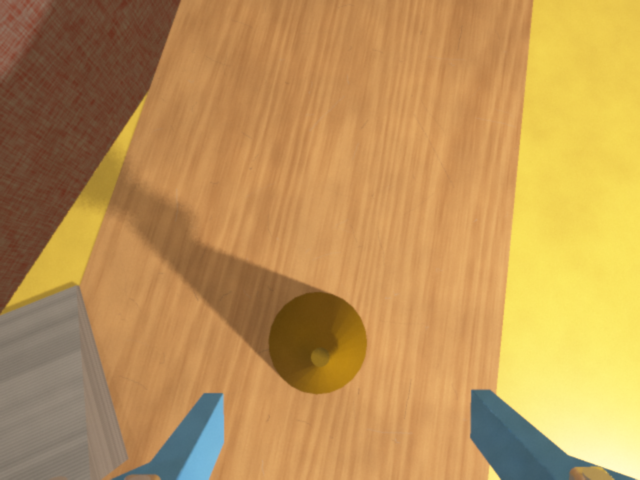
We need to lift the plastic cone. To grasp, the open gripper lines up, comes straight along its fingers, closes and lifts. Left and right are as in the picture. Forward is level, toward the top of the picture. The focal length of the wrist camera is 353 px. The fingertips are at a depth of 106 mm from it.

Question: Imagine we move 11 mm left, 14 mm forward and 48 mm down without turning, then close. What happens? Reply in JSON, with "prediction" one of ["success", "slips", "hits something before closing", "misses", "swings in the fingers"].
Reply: {"prediction": "success"}

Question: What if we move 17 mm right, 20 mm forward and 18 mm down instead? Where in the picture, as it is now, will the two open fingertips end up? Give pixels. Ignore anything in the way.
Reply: [285, 344] and [488, 342]

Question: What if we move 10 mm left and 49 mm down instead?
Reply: [228, 386] and [398, 383]

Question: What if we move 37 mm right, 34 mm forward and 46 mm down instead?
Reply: [336, 306] and [500, 305]

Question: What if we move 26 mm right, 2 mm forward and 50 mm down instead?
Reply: [311, 381] and [479, 379]

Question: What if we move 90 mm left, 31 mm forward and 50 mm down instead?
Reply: [56, 312] and [221, 311]

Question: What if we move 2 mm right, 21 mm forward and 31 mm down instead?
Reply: [252, 338] and [437, 336]

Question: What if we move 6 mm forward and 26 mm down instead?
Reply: [242, 380] and [439, 377]

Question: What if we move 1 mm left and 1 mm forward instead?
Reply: [222, 415] and [468, 411]
